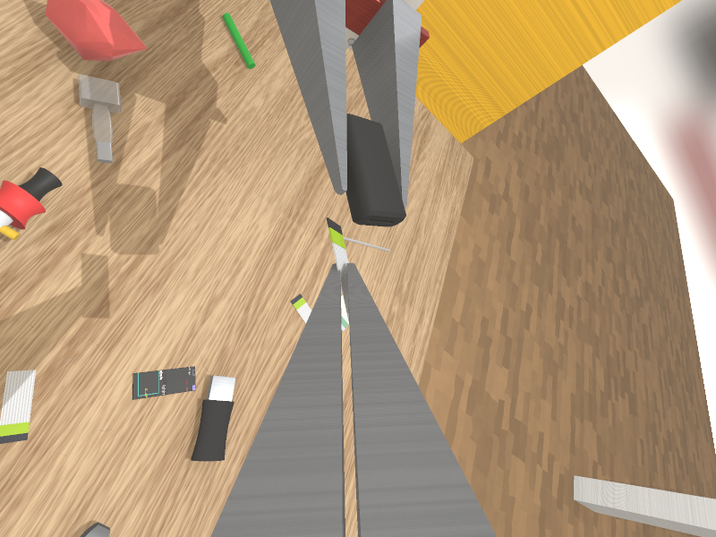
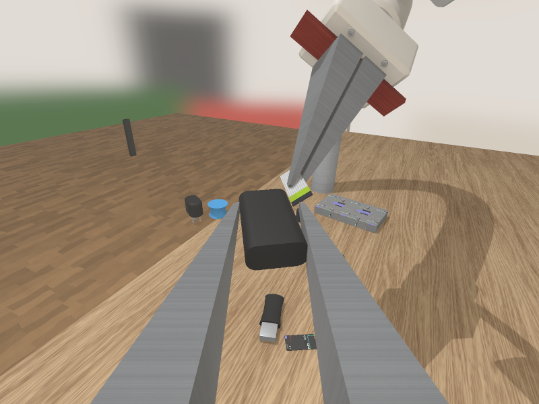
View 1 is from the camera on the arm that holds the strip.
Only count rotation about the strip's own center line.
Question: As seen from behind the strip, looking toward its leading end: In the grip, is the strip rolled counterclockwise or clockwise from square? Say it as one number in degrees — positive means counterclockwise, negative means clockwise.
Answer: 21.7
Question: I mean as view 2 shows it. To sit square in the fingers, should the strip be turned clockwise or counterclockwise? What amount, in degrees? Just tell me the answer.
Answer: Counterclockwise, 21.7 deg
